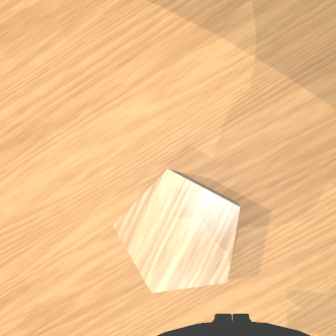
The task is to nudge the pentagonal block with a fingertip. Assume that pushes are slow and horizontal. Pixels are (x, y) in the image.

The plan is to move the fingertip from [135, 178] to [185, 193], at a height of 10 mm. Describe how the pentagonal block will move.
It slides, and turns clockwise by about 30° (seen from above).

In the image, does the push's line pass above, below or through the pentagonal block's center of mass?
Above it
